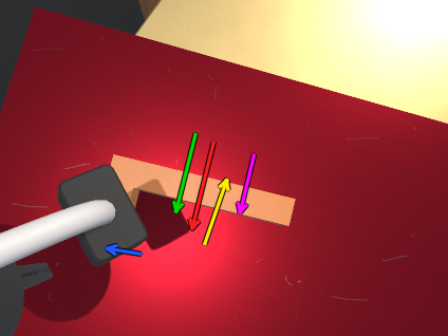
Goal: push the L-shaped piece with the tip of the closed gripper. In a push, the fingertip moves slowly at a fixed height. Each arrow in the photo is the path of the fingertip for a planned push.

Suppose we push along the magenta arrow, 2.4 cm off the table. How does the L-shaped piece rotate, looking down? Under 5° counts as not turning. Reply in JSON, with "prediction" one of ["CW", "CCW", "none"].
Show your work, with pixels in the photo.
The push goes from (254, 154) to (240, 212).
In the photo, it goes mostly down.
The center of mass is at (179, 198).
The push's line passes right of the center of mass.
Pushing down, right of the center of mass, turns it clockwise.
Answer: {"prediction": "CW"}
